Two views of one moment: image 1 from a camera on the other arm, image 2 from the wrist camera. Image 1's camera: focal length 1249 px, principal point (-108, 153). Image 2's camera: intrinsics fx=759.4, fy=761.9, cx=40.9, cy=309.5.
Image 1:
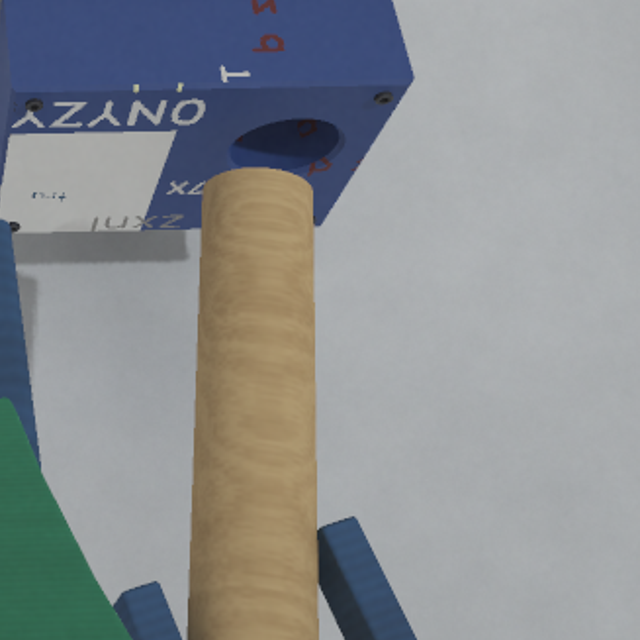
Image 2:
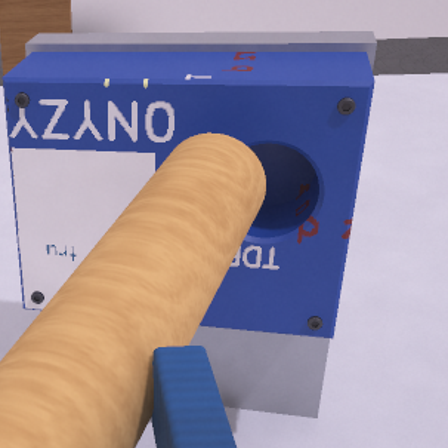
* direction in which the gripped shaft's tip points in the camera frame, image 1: [0.15, -0.87, 0.47]
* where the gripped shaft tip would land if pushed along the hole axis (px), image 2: (219, 157)
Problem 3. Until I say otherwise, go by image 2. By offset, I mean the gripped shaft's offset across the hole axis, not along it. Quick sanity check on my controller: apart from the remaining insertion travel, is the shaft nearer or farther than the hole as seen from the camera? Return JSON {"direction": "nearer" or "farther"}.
{"direction": "nearer"}
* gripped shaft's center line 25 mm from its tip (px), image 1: (256, 293)
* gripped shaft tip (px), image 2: (213, 183)
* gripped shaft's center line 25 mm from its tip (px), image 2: (181, 230)
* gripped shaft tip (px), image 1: (257, 193)
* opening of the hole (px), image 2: (265, 194)
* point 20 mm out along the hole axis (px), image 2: (262, 227)
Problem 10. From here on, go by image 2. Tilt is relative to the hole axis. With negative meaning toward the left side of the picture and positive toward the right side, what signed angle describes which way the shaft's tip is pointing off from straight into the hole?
+9.5°
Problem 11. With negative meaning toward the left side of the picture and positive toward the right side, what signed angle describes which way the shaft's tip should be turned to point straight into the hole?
-9.5°
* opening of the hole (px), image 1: (284, 149)
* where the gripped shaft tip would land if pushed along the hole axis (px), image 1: (244, 130)
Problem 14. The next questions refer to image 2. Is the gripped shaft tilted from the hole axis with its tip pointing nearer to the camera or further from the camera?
nearer
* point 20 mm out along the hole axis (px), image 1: (300, 222)
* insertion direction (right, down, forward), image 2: [0.28, -0.52, 0.81]
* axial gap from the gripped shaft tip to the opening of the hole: 17 mm
